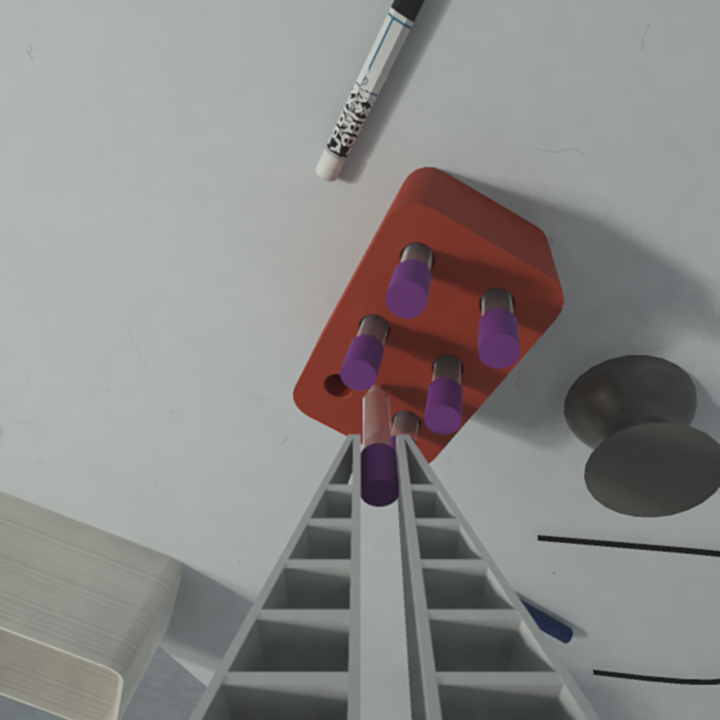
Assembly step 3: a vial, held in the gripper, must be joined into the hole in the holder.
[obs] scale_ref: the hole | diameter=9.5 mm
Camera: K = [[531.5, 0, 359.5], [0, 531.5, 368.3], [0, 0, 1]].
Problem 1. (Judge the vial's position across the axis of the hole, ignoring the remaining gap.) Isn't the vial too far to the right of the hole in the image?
Yes
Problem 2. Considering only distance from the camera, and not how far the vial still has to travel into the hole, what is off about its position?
It is too close to the camera
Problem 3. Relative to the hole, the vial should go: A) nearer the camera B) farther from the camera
B
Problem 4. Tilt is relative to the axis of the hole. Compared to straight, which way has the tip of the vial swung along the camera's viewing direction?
Away from the camera
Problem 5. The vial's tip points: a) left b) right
a
